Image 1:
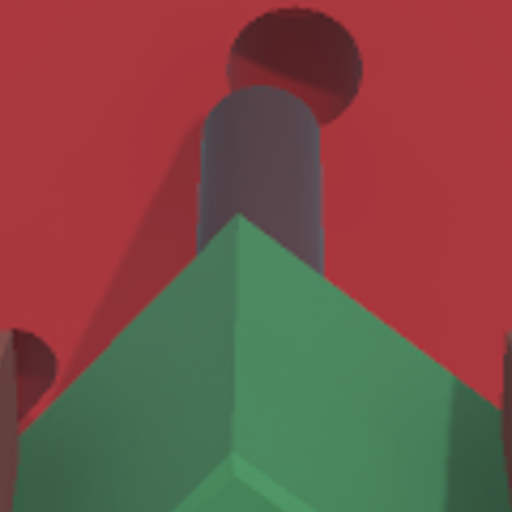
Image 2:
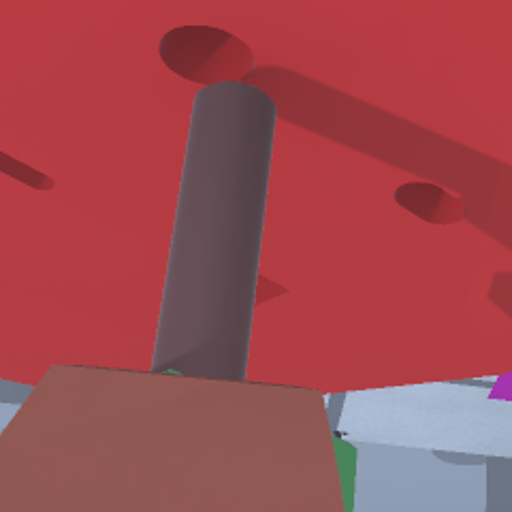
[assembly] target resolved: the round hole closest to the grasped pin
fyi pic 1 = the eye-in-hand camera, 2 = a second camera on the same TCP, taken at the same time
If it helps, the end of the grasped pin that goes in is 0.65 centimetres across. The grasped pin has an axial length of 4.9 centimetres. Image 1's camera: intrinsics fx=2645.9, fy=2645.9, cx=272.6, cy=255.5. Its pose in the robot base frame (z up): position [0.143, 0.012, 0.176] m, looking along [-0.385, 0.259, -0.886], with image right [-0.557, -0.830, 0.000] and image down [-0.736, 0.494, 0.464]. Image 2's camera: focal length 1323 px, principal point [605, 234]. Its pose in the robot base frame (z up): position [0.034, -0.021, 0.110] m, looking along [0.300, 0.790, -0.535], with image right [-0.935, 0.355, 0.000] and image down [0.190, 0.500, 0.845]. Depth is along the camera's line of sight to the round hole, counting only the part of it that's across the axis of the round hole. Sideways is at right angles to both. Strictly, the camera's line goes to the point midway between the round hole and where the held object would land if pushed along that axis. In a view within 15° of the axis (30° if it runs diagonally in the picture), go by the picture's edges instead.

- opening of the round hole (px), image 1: [294, 70]
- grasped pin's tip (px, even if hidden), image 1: [261, 135]
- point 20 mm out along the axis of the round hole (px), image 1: [297, 234]
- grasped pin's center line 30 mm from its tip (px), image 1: [258, 438]
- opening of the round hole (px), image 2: [207, 56]
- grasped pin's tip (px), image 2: [235, 103]
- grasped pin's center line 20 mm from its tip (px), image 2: [205, 321]
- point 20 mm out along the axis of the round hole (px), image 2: [162, 269]
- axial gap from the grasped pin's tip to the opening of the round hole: 2.9 mm
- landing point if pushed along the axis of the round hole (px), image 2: [241, 75]
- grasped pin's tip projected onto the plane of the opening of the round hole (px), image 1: [261, 113]

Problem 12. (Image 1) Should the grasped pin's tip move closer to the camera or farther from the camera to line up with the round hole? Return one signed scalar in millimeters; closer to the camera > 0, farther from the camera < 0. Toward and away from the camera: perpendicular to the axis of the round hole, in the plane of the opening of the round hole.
2.6

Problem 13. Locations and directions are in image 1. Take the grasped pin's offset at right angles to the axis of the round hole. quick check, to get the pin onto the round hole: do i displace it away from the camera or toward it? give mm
toward the camera, 2.6 mm

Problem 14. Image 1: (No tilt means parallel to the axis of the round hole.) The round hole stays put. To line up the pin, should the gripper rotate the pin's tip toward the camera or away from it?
Rotate the tip 2° away from the camera.

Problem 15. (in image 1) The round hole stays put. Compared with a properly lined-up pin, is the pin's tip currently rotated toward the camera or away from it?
The tip is rotated 2° toward the camera.

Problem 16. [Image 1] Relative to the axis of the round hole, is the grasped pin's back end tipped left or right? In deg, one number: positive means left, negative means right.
0

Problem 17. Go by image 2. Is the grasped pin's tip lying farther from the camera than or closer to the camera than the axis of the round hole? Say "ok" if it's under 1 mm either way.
farther

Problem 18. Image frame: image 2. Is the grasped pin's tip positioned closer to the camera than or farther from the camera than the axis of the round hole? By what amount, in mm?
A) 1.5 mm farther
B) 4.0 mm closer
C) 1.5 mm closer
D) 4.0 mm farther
A
